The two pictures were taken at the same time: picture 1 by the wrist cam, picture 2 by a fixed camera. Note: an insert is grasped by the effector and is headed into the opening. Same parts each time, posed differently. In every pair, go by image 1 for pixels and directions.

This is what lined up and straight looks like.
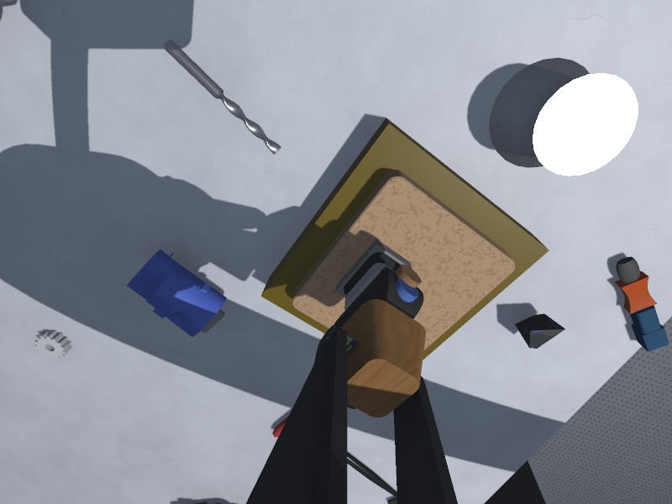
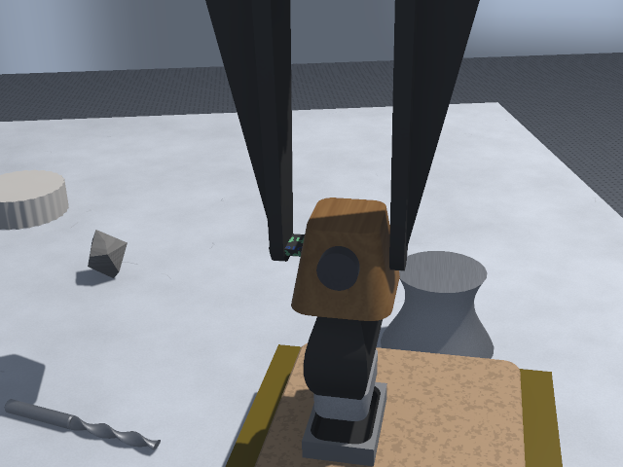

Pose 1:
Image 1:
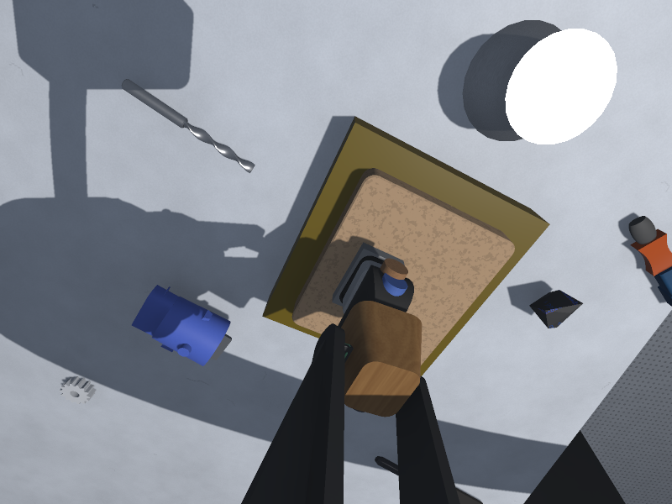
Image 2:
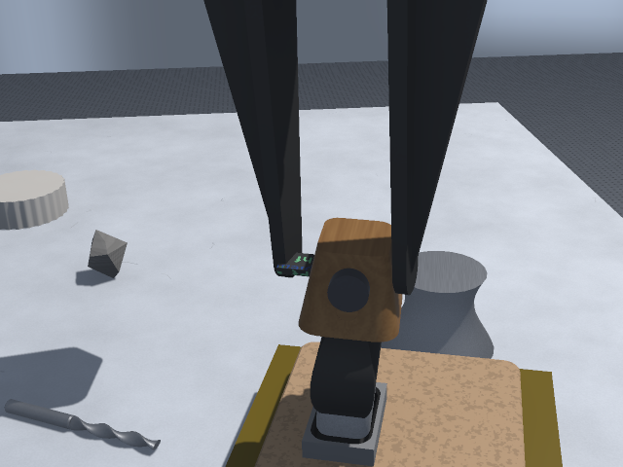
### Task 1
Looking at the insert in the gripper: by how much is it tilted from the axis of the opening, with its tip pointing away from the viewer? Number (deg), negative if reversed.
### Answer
-1.1
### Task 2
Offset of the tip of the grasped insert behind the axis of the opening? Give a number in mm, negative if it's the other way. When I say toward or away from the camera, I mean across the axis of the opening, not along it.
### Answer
0
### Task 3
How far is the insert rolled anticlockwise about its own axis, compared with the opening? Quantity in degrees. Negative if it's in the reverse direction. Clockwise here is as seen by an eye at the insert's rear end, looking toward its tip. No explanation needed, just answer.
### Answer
2.8
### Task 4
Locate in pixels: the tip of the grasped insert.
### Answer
(367, 285)
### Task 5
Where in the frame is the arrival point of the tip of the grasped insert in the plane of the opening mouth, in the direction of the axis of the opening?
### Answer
(367, 285)
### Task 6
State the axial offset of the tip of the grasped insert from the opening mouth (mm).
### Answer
0 mm

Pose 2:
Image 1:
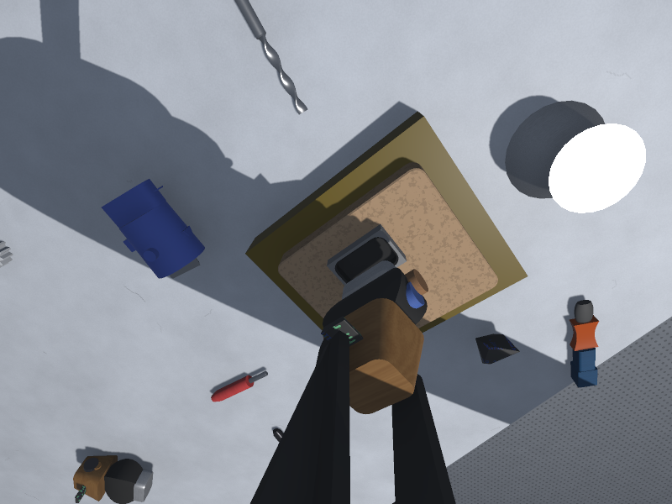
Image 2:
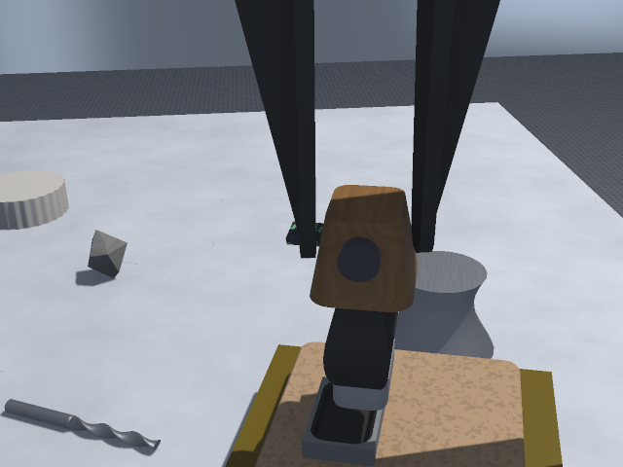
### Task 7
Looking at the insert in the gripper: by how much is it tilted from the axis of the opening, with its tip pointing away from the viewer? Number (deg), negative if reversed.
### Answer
-1.8
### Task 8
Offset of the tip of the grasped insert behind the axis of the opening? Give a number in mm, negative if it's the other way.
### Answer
5
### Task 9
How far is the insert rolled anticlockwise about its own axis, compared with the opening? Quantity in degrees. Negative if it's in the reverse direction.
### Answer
1.2
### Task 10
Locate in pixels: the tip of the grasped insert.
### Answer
(373, 283)
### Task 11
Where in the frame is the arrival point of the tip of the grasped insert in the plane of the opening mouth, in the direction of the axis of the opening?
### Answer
(373, 271)
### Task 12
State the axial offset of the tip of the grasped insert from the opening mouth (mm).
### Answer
13 mm

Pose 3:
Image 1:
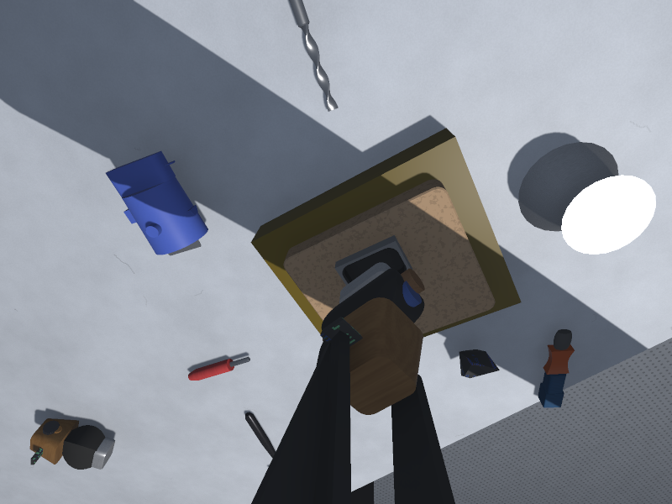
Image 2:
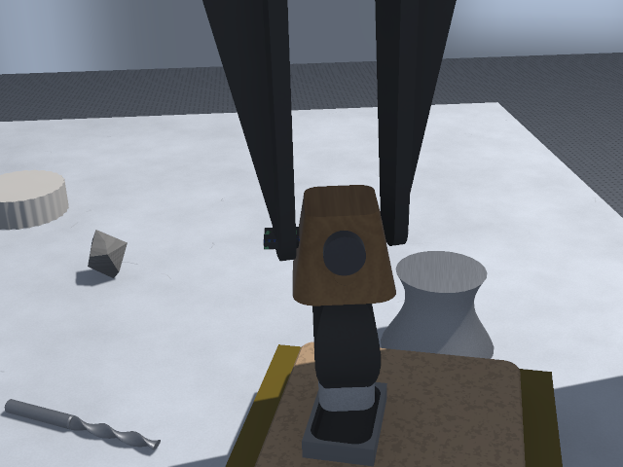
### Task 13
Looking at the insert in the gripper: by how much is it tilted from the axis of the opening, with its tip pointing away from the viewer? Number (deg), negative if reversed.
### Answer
2.0
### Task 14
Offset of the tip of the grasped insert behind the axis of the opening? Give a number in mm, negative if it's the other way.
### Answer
1
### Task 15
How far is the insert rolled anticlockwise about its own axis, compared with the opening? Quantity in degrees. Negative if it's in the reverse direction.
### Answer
12.7
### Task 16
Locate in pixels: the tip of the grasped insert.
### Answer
(370, 286)
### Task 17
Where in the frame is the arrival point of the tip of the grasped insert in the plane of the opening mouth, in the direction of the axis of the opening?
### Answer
(370, 273)
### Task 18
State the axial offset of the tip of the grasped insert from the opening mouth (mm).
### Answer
12 mm

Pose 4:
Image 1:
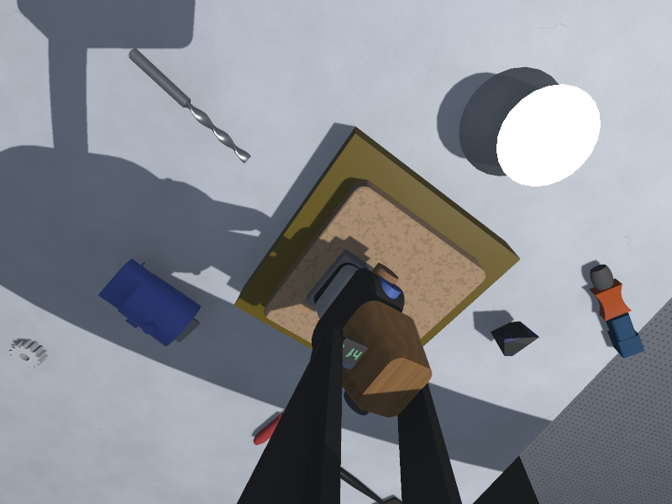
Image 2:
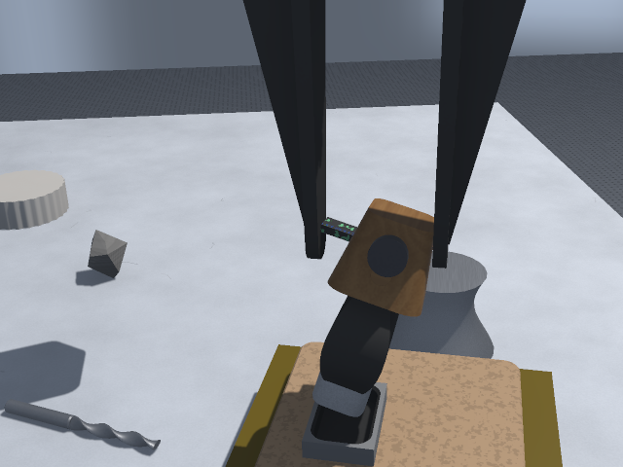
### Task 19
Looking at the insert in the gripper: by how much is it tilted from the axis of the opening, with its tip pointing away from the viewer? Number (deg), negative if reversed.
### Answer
1.5
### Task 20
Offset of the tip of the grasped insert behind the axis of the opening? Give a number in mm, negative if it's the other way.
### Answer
-3
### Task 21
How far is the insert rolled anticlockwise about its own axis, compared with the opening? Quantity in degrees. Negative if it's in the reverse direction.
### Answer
-1.6
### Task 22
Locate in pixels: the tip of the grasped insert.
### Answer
(341, 291)
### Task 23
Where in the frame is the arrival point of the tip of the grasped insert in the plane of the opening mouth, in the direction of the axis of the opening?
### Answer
(342, 285)
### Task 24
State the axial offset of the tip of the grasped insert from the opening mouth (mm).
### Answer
6 mm
